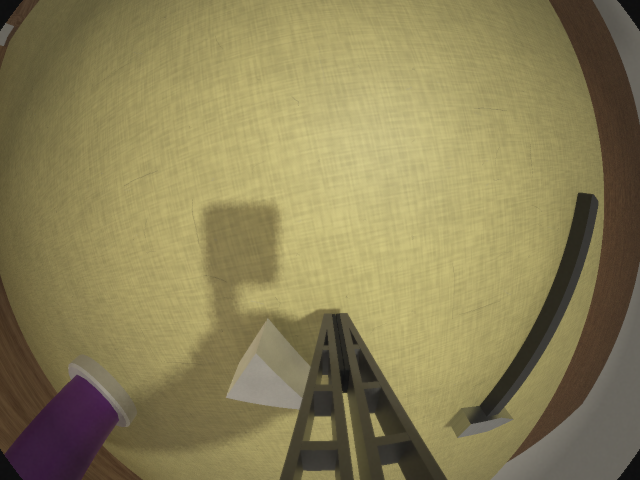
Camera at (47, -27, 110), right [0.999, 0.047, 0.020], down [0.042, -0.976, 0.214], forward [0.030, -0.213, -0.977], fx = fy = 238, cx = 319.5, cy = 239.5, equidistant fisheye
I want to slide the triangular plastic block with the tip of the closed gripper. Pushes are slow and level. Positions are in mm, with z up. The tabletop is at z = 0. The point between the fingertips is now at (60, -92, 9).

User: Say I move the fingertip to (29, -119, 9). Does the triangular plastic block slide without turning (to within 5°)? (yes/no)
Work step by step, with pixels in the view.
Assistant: The push goes from (335, 324) to (276, 362).
In the view, it goes mostly left.
The center of mass is at (270, 370). Projected to the push's height, it's at (272, 363).
The push's line passes through the center of mass.
Pushing left, through the center of mass, slides it with almost no turn.
Answer: yes

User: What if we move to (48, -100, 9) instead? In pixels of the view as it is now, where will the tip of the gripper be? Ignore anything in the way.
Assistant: (311, 336)
